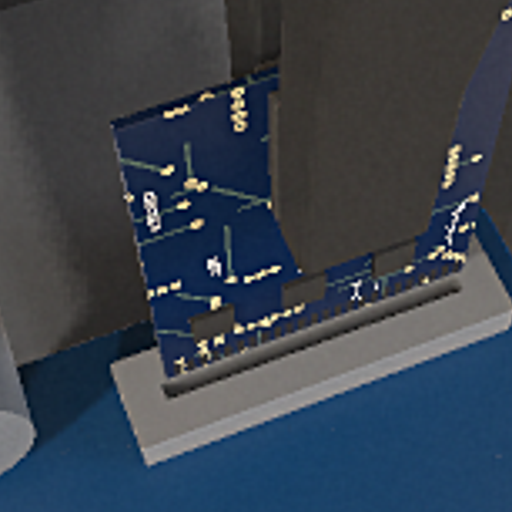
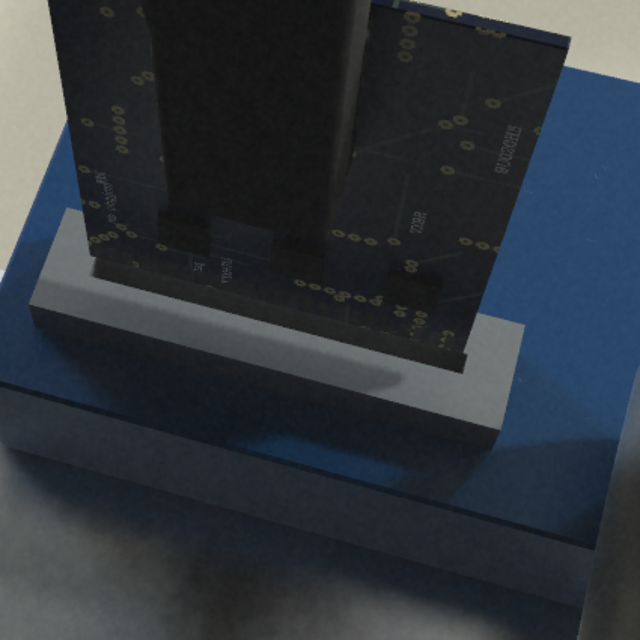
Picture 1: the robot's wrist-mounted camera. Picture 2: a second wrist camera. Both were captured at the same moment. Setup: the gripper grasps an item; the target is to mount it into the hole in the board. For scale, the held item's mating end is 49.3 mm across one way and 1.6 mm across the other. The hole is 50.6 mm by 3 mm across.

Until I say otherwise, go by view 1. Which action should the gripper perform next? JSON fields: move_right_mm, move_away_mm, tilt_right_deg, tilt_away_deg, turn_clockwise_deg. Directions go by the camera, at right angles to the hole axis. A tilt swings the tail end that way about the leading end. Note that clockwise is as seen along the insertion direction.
{"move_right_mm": 0.0, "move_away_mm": -0.3, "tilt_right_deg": 0, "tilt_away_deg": 0, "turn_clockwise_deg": 0}
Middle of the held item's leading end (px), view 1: x=315, y=320
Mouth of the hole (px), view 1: x=314, y=336
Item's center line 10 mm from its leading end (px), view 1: x=316, y=288
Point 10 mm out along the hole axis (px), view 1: x=316, y=305
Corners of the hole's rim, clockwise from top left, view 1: x=160, y=384, x=455, y=275, x=463, y=290, x=167, y=400
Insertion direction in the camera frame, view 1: [0.01, 0.44, 0.90]
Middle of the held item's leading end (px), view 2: x=274, y=299
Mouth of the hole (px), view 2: x=275, y=314
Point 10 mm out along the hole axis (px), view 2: x=277, y=278
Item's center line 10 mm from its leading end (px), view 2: x=277, y=261
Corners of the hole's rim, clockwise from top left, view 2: x=95, y=257, x=467, y=354, x=462, y=374, x=88, y=275
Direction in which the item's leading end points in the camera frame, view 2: [0.01, 0.43, 0.90]
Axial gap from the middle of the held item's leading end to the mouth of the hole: 4.9 mm
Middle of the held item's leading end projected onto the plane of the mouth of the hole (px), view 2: x=273, y=316
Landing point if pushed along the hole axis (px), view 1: x=314, y=334
